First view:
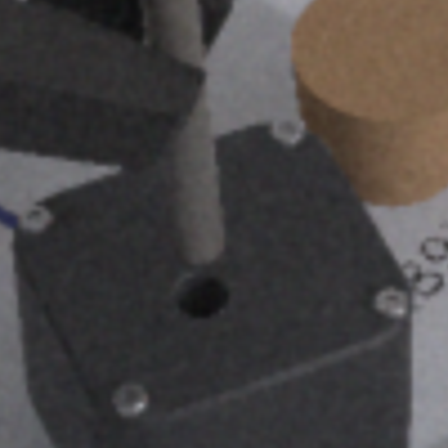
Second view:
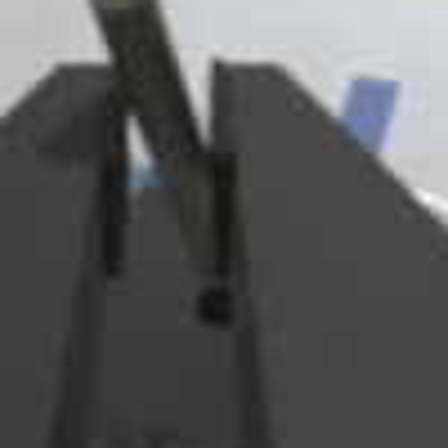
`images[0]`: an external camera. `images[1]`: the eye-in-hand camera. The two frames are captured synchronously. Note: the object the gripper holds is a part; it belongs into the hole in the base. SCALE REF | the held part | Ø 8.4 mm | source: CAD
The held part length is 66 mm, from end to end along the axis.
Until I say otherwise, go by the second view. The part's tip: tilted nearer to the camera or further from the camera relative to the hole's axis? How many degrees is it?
Further, 6 deg
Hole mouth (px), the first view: (200, 294)
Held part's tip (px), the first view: (198, 245)
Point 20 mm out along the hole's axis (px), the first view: (197, 215)
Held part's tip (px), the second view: (217, 264)
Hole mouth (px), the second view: (220, 306)
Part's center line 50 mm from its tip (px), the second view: (149, 72)
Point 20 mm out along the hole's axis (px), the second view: (215, 236)
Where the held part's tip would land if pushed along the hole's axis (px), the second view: (220, 306)
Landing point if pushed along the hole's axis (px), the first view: (200, 294)
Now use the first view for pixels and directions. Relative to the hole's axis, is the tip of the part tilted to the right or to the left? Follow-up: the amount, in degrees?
Right, 3 deg
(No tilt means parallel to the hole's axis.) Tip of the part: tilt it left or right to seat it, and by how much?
Left by 3°
